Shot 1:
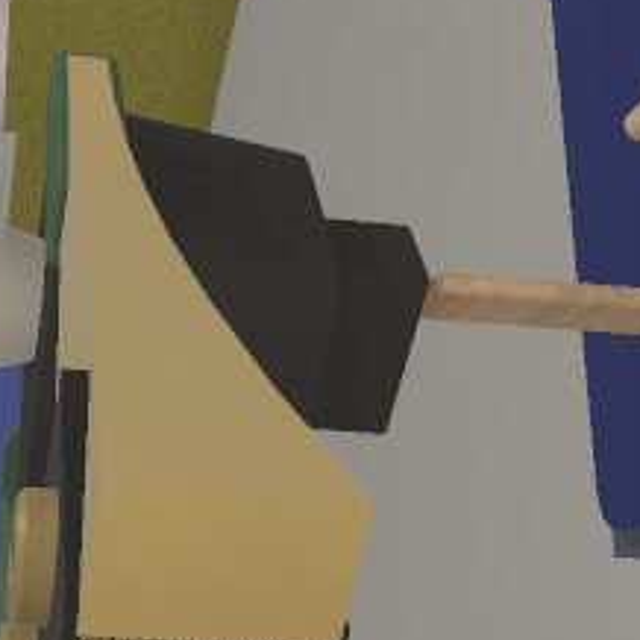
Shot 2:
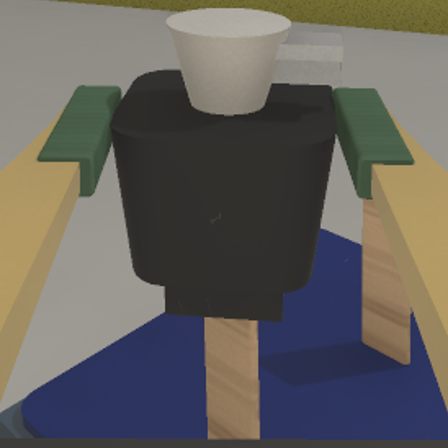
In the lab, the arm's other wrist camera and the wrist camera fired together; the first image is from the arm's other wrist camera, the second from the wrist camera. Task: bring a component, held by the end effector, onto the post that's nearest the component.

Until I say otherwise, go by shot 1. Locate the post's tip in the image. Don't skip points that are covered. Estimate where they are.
[420, 295]

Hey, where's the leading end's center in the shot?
[397, 330]

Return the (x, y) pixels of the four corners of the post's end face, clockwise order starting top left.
[405, 302], [435, 276], [436, 287], [405, 312]

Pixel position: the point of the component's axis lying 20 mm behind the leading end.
[236, 316]

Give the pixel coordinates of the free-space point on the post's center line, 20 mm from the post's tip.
[263, 283]

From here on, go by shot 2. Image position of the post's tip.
[229, 300]

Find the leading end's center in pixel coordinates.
[225, 301]

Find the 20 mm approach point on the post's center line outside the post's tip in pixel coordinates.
[227, 214]

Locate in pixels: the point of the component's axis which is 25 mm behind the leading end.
[226, 190]

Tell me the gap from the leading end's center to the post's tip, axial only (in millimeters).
4.3 mm

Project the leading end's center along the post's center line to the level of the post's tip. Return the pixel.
[226, 320]

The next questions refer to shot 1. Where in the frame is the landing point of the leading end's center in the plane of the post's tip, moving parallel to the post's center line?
[432, 332]

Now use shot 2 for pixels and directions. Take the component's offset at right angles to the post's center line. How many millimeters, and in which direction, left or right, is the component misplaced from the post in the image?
0.9 mm, left

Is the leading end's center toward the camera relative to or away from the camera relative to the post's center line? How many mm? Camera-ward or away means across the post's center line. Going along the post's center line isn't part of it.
Toward, 7.1 mm

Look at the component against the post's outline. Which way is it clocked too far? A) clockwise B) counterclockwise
B

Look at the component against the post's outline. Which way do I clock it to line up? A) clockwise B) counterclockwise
A

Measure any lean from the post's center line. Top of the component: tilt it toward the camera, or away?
Away

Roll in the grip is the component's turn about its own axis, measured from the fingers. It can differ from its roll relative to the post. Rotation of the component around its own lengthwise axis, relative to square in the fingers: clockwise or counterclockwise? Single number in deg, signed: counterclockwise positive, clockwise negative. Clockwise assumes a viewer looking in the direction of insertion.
-5

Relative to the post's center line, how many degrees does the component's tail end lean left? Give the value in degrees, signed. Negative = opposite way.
-2

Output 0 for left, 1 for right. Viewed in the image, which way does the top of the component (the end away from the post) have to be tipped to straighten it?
0

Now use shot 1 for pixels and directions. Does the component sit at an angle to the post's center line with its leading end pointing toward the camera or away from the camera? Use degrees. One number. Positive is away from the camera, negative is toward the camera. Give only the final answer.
3

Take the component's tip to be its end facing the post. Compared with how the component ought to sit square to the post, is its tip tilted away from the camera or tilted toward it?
Away from the camera
